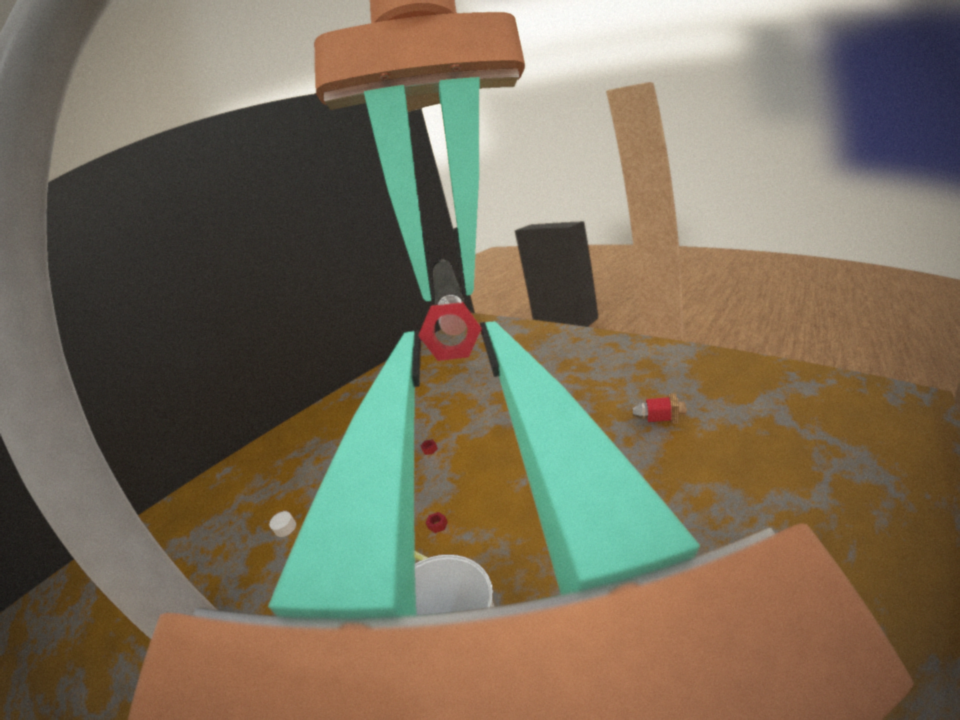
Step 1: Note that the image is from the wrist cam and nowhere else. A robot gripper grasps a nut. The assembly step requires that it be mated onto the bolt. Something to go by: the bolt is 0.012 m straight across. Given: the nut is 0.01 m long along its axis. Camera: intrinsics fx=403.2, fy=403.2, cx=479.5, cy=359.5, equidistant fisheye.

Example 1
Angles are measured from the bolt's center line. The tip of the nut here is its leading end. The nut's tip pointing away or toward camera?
away
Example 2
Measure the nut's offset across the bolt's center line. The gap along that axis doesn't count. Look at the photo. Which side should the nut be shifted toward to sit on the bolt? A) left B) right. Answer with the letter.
B
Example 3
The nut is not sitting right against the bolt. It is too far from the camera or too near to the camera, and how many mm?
Too near to the camera, by 0.8 mm.
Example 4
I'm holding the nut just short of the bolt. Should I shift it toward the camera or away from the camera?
I should shift it away from the camera.
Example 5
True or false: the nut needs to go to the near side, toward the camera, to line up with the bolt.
False
